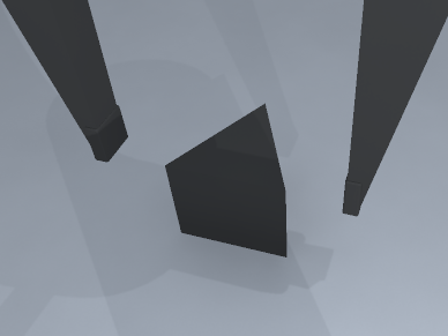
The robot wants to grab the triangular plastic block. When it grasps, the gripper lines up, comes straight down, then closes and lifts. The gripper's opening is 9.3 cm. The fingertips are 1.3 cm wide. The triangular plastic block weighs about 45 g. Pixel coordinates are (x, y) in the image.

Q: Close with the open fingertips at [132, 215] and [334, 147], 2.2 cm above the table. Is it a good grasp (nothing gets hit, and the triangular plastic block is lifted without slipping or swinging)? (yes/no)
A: yes
